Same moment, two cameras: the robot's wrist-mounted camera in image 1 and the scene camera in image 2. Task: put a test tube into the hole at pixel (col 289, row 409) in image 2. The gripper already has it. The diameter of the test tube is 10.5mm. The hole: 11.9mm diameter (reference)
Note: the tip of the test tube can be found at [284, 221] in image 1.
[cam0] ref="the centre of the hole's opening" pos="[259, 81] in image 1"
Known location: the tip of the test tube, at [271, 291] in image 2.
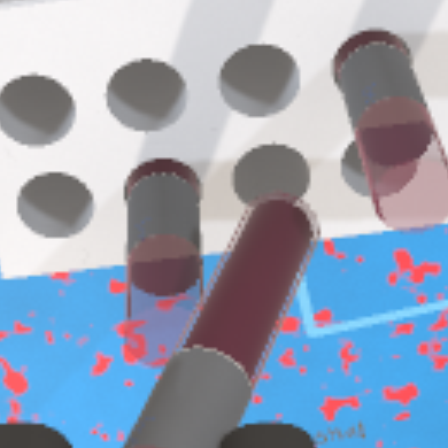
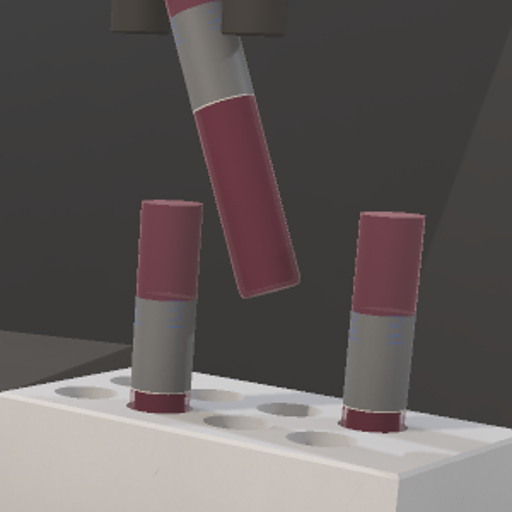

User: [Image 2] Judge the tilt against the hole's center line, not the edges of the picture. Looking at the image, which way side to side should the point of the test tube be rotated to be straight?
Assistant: Left
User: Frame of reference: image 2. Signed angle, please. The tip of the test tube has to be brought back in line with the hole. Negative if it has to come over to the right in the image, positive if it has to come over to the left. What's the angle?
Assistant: 18.5°
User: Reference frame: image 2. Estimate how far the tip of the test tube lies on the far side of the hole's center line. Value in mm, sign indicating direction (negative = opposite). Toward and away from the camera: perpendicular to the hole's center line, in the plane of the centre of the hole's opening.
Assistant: -8.9
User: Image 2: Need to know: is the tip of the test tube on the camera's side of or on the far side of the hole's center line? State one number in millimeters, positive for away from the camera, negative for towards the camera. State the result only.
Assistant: -8.9
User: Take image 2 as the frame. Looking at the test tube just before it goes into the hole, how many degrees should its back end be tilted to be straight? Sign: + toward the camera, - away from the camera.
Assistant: +9.8°
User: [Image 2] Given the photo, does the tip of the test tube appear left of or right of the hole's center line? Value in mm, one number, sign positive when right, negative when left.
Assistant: -4.8
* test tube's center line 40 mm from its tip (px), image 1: [187, 425]
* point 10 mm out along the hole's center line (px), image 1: [265, 113]
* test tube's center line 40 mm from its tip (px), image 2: [213, 63]
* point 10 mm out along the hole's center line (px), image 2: [294, 354]
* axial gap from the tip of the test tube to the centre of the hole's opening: 22.1 mm
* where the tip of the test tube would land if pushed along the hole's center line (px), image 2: [261, 417]
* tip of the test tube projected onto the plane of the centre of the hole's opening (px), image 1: [270, 140]
